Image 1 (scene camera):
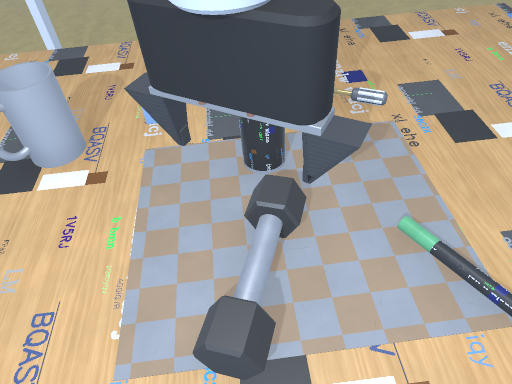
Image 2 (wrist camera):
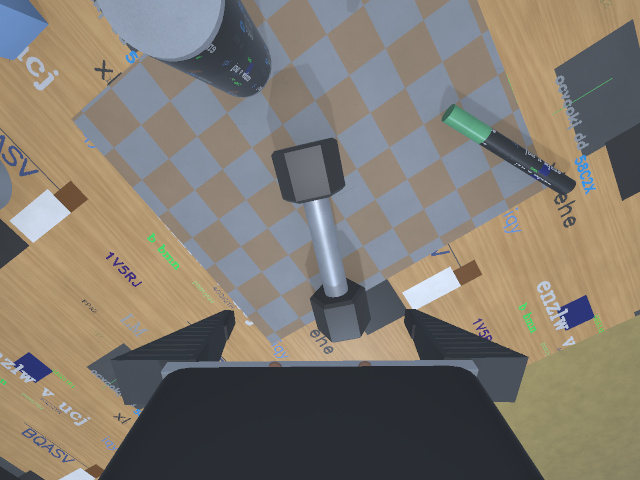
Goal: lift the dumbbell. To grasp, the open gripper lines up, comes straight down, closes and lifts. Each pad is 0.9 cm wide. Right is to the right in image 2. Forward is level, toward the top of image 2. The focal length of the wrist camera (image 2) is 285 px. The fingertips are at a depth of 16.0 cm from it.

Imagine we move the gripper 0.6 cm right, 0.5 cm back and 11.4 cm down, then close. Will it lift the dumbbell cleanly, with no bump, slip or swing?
No

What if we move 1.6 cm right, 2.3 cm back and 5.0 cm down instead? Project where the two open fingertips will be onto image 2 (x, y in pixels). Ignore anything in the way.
[277, 303] and [403, 303]

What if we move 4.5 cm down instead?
[252, 278] and [386, 278]

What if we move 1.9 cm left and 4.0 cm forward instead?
[190, 250] and [375, 249]

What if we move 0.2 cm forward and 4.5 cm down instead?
[252, 277] and [386, 276]
